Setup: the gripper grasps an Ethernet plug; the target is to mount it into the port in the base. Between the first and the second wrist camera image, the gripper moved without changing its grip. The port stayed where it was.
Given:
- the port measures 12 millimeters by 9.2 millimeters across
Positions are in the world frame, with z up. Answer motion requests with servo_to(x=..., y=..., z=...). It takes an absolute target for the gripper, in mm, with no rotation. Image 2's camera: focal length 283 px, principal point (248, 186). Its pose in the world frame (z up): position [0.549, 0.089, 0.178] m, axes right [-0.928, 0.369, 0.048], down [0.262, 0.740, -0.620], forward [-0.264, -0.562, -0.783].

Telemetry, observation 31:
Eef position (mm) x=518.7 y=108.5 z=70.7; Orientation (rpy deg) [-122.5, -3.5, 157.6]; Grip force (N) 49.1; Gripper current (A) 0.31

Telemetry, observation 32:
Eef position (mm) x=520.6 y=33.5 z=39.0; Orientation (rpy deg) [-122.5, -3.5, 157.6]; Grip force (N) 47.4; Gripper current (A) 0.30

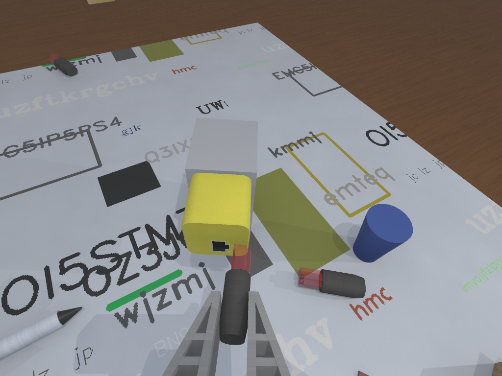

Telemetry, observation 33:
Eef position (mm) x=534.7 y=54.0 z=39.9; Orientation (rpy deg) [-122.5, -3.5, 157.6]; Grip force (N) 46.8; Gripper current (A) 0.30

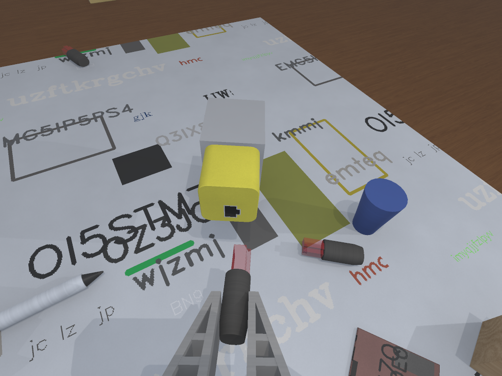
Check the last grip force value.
46.8 N

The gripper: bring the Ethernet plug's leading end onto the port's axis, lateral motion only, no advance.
servo_to(x=541.6, y=51.0, z=32.7)

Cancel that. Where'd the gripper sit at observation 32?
x=520.6 y=33.5 z=39.0
